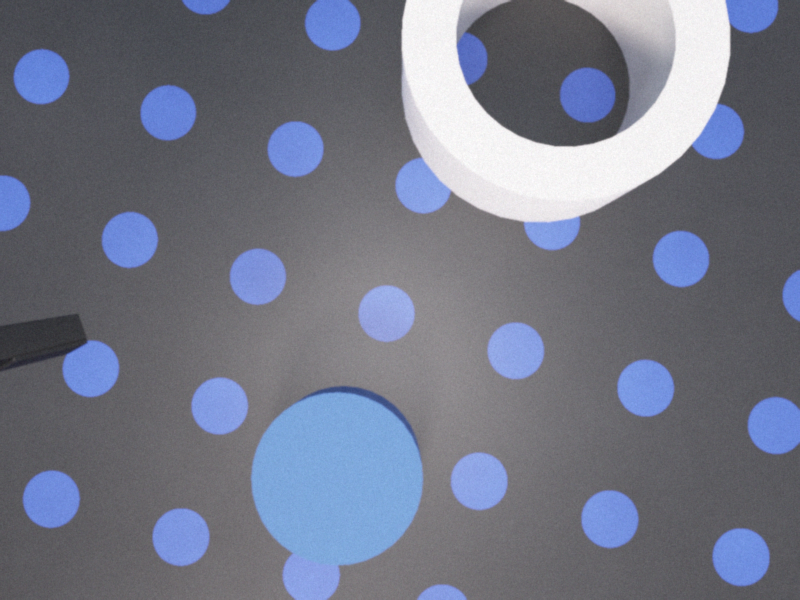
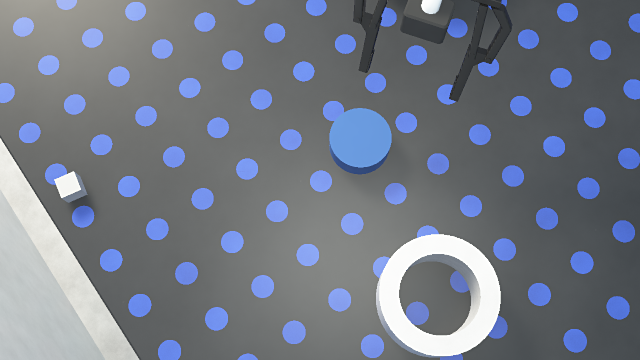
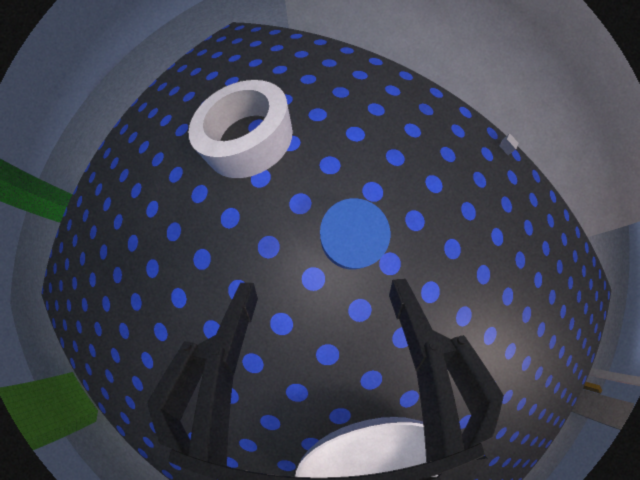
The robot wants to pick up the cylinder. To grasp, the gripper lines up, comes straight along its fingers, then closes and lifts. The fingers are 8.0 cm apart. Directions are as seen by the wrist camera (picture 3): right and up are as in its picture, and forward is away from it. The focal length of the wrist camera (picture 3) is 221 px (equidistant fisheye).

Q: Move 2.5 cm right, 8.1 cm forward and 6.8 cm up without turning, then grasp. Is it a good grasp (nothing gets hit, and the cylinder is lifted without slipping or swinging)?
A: No.

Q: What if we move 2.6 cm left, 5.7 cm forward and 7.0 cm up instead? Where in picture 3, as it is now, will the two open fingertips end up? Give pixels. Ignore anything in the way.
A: (246, 194) and (339, 190)

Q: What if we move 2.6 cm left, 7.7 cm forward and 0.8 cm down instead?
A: (252, 279) and (337, 279)

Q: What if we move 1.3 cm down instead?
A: (257, 311) and (389, 308)

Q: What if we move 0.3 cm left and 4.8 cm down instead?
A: (257, 359) and (380, 358)
